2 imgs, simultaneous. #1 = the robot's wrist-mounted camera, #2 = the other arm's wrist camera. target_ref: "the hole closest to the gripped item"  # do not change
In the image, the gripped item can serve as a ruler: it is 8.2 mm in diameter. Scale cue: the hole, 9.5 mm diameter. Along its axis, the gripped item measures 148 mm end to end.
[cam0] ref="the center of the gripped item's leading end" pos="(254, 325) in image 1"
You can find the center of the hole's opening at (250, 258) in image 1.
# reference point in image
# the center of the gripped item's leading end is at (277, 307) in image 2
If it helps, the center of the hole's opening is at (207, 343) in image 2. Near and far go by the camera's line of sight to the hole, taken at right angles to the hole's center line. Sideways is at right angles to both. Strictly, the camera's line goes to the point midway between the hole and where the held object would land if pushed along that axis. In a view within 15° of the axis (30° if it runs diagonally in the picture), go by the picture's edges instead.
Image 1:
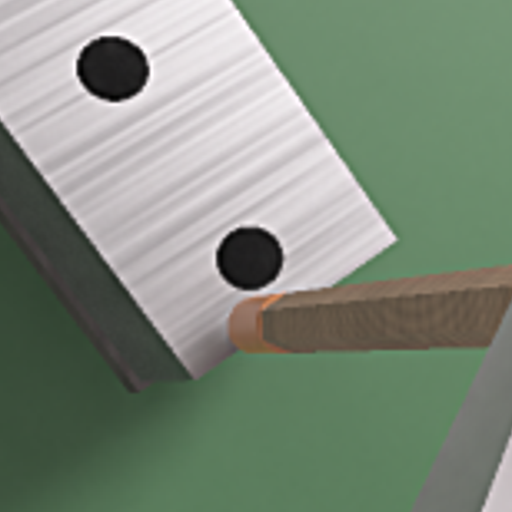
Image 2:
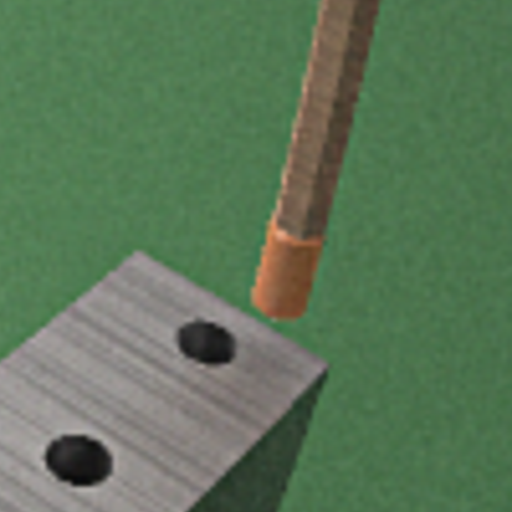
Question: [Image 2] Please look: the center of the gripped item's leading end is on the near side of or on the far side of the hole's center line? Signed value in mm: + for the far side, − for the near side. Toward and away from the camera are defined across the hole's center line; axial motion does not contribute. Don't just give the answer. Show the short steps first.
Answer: Image 2: leading end at (277, 307), hole at (207, 343)
Image 1: leading end at (254, 325), hole at (250, 258)
Let g be the gap along the axis, d the offset away from image 2's camera, and s the offset to the right in image 2
s ≈ 8.6 mm
In image 2 it looks 7.7 mm out along the axis: 0.76 g + 0.65 d - 0.01 s = 7.7
In image 1 it looks 9.3 mm across the axis (down is positive): 0.79 d + 0.62 s = 9.3
Solving: g = 5.9 mm, d = 5.0 mm
Answer: 5.0

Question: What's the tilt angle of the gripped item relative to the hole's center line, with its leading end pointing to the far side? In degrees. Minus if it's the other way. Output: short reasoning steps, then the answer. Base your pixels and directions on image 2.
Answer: Leading end at (277, 307)
30 mm back along its center line: (321, 131)
If it were straight, that would be at (325, 140)
The difference has a component of 7.9 px to the far side
At about 4.03 px/mm, that's 7.9 / 4.03 = 2.0 mm
Its rear end leans asin(2.0 / 30) = 4° that way, so its leading end points to the near side
Answer: -4

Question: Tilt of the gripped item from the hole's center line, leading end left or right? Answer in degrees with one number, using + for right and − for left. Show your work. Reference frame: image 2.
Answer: Leading end at (277, 307)
30 mm back along its center line: (321, 131)
If it were straight, that would be at (325, 140)
The difference has a component of 6.0 px left
At about 7.32 px/mm, that's 6.0 / 7.32 = 0.8 mm
Its rear end leans asin(0.8 / 30) = 2° that way, so its leading end points right
Answer: 2
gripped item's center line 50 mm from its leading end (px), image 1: (388, 315)
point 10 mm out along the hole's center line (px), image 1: (267, 253)
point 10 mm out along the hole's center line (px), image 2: (221, 291)
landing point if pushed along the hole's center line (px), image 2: (268, 338)
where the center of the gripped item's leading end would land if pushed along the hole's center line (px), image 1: (244, 326)
